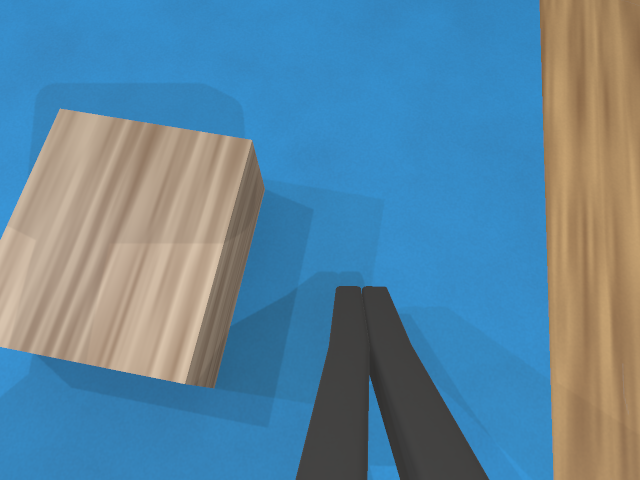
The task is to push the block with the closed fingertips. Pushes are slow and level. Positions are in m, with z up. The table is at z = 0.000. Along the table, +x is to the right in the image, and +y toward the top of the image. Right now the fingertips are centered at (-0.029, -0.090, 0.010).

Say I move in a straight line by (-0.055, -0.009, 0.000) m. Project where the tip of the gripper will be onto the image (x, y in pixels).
(132, 337)

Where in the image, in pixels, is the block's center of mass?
(138, 250)

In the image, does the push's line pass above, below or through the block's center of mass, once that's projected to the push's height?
Below it

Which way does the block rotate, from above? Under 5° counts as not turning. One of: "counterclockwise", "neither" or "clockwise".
clockwise

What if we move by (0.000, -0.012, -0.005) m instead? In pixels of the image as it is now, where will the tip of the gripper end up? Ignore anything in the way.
(360, 353)
